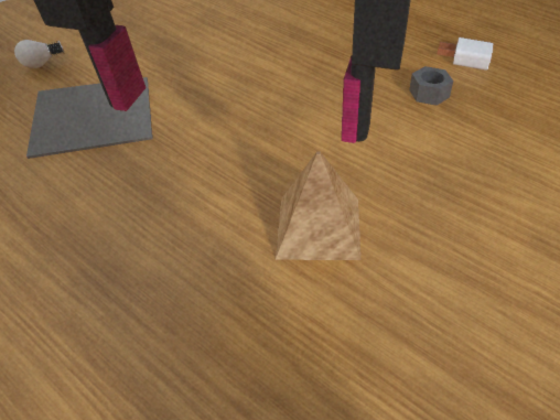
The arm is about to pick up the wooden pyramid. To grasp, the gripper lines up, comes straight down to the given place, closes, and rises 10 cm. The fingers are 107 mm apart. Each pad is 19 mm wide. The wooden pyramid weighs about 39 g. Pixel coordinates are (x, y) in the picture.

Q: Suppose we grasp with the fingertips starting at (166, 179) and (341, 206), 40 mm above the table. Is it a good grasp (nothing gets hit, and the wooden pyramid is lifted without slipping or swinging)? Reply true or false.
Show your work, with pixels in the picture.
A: Way in: clear.
The fingers overlap it by 16 mm from their tips.
Width at the pads: 21 mm
Once gripped, the pads press on it about 20° from head-on.
Weight: about 39 g
Center of mass: (319, 210), 8 mm horizontally from the middle of where it's gripped
The pads can hold that.
Answer: true
